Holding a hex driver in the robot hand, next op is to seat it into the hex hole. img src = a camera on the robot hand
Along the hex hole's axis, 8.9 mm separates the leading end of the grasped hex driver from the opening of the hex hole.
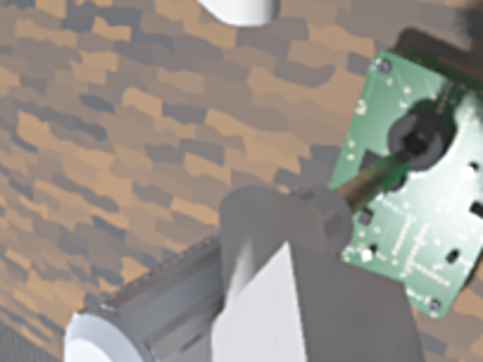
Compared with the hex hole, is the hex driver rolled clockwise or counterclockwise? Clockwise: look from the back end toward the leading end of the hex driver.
clockwise
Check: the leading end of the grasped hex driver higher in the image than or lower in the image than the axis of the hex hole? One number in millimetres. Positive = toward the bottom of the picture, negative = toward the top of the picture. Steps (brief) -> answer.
Leading end at (400, 161), hex hole at (413, 144)
Gap along the axis ≈ 8.9 mm
Pushed straight in, it lands at (409, 154)
Its miss has a component of 10.5 px toward the bottom of the picture
Scale that way ≈ 2.88 px/mm
Offset = 10.5 / 2.88 = 3.6 mm
Final answer: 3.6
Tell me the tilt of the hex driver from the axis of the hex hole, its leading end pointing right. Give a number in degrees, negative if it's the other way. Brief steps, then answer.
Leading end at (400, 161)
50 mm back along its center line: (333, 210)
If it were straight, that would be at (333, 210)
The difference has a component of 0.0 px left
At about 3.59 px/mm, that's 0.0 / 3.59 = 0.0 mm
Its back end leans asin(0.0 / 50) = 0° that way
Final answer: 0
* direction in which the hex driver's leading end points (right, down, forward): [0.63, -0.33, 0.70]
